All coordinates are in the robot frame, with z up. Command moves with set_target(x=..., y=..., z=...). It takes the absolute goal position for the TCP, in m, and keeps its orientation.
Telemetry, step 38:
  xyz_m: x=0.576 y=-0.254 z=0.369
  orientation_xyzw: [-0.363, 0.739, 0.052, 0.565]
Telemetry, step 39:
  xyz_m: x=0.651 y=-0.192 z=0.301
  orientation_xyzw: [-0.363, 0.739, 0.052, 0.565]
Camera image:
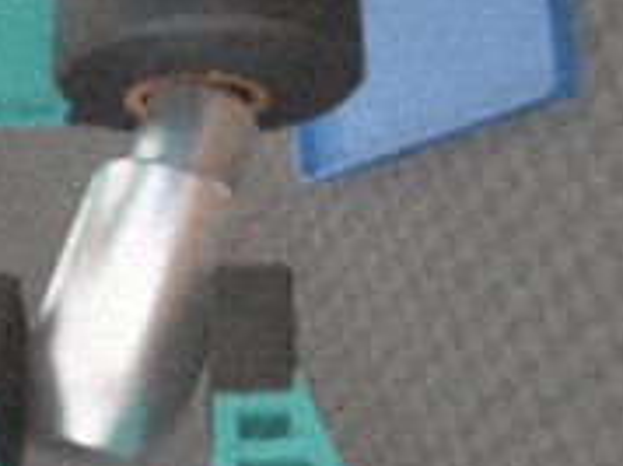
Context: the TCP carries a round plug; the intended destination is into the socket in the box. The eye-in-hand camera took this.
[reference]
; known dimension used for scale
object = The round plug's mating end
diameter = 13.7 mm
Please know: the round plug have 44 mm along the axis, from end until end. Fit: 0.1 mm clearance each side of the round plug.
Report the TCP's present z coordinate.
0.301 m
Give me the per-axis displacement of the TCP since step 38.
x=0.075 y=0.062 z=-0.068
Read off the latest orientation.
[-0.363, 0.739, 0.052, 0.565]
